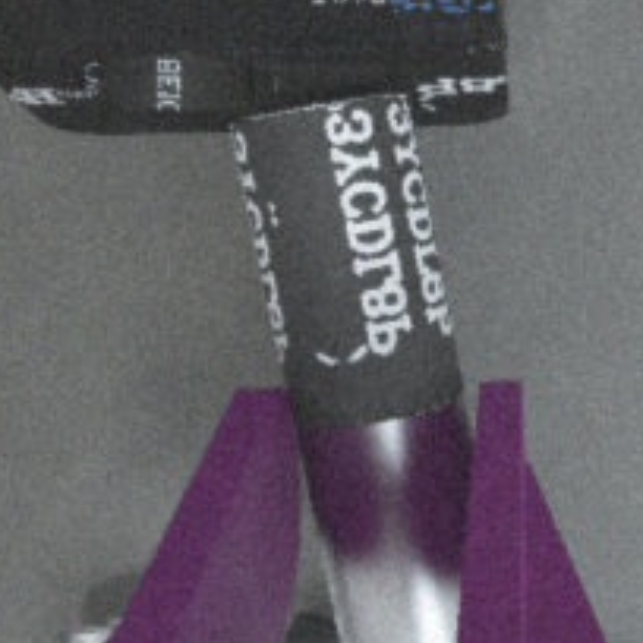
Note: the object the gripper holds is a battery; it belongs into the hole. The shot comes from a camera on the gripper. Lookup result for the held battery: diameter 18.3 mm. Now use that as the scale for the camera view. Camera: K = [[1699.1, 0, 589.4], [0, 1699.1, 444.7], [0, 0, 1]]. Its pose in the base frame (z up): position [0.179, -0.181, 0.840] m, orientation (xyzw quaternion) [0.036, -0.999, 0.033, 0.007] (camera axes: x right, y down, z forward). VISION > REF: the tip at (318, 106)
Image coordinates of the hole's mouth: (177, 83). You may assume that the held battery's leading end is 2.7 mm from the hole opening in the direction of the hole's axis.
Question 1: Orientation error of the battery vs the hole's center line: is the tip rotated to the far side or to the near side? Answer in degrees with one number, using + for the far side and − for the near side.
-14
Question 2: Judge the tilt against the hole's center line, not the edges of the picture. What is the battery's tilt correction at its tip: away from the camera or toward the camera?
The tip needs 14° away from the camera.
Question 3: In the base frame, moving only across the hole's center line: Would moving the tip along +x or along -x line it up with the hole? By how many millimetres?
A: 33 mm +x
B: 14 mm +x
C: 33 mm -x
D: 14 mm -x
B
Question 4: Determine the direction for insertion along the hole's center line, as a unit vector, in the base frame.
[0.10, -0.99, 0.00]
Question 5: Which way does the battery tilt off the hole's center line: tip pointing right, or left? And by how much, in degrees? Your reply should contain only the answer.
left, 11°
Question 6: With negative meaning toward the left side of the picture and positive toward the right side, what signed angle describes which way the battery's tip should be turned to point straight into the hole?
+11°
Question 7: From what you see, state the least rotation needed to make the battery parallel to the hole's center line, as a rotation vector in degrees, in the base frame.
[15, 2, -8]
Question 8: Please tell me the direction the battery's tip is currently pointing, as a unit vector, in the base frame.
[0.24, -0.93, 0.27]
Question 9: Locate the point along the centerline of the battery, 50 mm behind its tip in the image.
(413, 571)
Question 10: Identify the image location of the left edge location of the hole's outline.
(75, 80)
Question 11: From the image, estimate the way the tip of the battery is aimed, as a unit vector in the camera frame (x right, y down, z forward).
[-0.17, -0.96, -0.21]
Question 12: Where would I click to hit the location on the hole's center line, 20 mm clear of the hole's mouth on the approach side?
(180, 278)
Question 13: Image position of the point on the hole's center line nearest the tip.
(178, 109)
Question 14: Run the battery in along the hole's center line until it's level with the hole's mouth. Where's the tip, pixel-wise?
(317, 80)
